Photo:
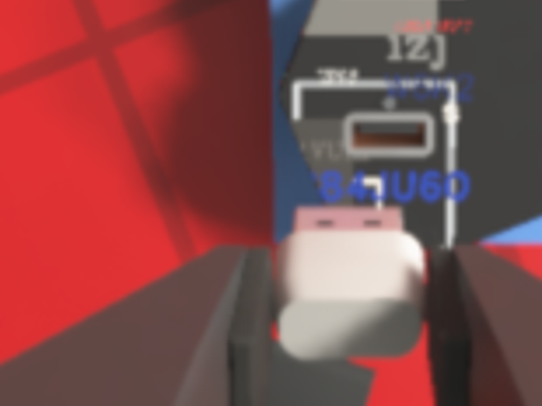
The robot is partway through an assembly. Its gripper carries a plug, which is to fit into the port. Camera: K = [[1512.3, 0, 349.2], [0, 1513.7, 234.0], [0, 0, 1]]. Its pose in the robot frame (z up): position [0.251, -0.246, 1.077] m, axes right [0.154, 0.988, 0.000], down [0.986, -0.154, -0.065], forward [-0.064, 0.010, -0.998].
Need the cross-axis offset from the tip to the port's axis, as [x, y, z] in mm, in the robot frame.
[6.5, 5.8, -2.0]
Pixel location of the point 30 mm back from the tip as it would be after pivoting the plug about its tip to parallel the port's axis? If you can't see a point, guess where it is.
(347,311)
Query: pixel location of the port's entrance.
(389,134)
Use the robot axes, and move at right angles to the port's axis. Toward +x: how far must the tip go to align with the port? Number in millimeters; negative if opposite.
6
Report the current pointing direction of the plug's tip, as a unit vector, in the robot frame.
[-0.37, 0.05, -0.93]
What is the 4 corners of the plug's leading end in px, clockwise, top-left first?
(295,207), (400,207), (399,244), (296,244)
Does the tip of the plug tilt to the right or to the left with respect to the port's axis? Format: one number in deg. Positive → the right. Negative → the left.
0
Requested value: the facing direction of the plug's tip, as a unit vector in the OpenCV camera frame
[-0.01, -0.32, 0.95]
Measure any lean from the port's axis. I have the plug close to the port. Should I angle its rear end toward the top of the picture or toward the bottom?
Top
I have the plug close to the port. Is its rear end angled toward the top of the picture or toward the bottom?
Bottom
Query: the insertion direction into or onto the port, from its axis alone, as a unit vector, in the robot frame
[-0.34, 0.05, -0.94]
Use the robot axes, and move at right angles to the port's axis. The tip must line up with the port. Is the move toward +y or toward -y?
+y
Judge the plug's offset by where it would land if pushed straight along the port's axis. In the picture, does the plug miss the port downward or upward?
It misses upward in the picture.
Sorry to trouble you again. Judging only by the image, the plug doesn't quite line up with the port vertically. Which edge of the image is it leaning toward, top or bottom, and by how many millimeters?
Top, 6 mm
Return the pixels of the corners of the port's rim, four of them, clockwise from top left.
(351,119), (427,119), (426,149), (351,149)
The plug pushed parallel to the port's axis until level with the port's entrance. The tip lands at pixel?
(348,99)
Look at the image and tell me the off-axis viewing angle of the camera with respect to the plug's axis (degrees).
18°
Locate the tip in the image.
(347,226)
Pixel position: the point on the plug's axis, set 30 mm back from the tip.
(350,323)
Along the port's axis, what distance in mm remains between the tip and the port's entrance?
Unclear from nearly end-on: probably 57 to 83 mm. A side view would settle it.
